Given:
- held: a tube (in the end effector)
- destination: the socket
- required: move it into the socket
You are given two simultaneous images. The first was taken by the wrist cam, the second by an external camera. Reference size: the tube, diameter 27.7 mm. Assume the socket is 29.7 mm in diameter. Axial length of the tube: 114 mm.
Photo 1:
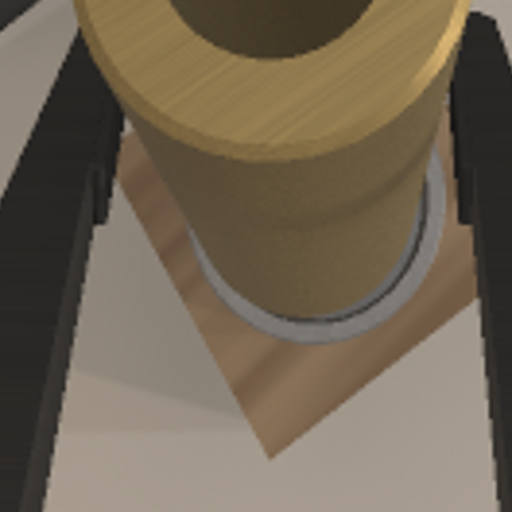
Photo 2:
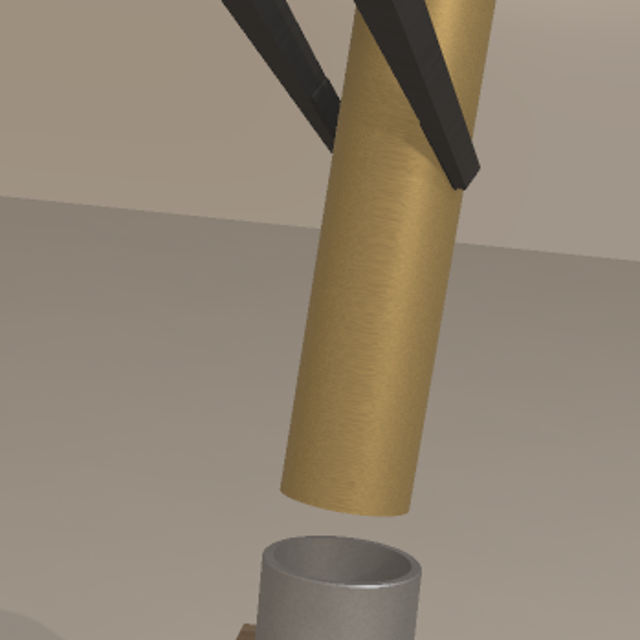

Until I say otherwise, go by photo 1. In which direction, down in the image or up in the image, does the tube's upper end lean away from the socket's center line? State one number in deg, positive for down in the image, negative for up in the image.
-6

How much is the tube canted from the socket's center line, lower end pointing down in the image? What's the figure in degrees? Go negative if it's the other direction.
6

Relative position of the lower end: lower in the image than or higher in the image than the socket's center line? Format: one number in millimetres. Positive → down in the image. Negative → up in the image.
-0.1

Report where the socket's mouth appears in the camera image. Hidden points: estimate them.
(315, 194)

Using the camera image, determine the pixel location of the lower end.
(304, 189)

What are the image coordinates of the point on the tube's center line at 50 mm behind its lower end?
(295, 113)

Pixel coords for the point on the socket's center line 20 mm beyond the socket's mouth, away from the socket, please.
(313, 188)

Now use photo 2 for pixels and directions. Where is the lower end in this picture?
(344, 499)

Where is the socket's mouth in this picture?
(342, 559)

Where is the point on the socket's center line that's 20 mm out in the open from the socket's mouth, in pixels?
(351, 471)

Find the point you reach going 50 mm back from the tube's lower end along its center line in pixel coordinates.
(382, 269)

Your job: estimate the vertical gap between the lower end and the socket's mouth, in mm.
13.4 mm

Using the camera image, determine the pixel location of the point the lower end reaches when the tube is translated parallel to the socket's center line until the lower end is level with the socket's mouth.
(339, 558)

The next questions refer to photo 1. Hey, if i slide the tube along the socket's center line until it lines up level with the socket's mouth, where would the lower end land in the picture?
(306, 193)

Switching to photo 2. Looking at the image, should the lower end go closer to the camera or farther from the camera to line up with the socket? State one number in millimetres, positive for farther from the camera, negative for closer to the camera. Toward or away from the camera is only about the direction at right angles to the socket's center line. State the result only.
-0.8

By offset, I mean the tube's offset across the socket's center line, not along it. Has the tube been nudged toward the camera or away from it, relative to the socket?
Away from it

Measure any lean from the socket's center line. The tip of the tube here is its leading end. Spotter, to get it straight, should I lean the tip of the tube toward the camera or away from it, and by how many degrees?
Away from the camera, 5°

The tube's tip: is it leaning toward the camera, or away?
toward

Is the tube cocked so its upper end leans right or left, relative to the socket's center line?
Right

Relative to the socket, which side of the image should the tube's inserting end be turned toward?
Right
